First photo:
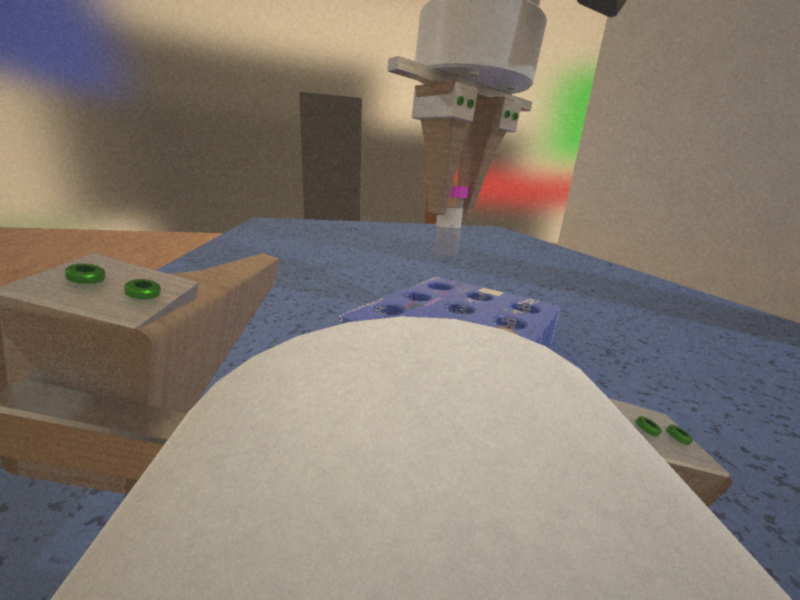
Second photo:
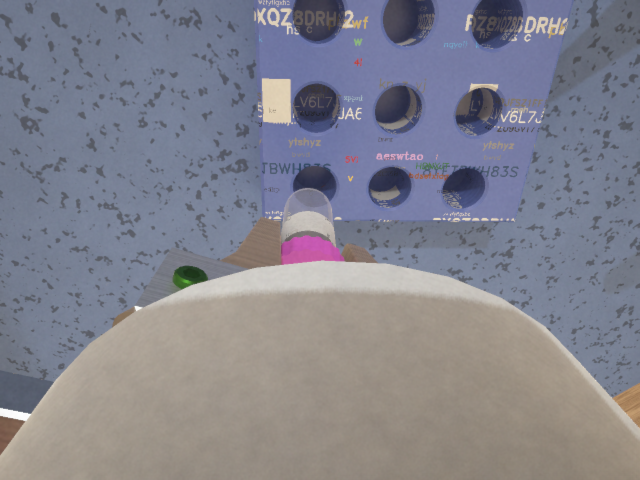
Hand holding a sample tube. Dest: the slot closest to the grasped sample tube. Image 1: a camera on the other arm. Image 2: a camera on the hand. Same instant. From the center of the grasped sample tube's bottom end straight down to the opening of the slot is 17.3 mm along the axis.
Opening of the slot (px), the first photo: (439, 285)
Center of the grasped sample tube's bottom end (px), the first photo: (445, 262)
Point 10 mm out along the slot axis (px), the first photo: (441, 272)
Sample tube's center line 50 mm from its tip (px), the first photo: (452, 189)
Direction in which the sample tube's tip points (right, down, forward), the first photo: [-0.05, 0.95, 0.31]
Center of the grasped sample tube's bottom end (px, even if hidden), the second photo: (308, 202)
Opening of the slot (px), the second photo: (314, 188)
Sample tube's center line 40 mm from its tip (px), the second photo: (307, 259)
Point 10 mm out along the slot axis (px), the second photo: (315, 197)
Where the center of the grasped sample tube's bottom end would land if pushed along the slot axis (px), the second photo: (307, 186)
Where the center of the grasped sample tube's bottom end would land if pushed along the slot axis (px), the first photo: (442, 285)
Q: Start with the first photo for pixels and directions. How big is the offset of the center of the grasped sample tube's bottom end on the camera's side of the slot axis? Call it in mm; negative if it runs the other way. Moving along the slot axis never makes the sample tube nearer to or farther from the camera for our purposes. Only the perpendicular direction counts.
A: -2.3
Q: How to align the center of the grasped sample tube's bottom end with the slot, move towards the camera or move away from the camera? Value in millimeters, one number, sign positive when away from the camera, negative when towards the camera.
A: -2.3
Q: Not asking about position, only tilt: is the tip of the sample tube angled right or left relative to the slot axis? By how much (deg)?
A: Right, 1 degree
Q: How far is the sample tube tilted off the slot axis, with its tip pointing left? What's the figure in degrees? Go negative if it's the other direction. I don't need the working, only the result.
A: -1
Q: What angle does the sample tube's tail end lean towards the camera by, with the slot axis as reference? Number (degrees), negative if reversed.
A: -2
